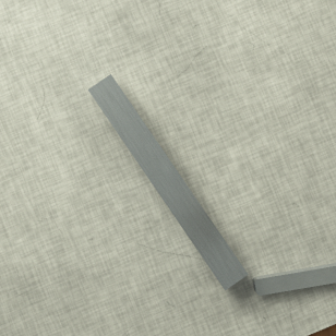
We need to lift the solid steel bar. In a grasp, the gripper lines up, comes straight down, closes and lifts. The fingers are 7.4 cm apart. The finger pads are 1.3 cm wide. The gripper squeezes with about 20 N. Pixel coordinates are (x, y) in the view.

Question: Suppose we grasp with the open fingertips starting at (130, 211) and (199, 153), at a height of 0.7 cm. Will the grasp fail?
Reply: No.
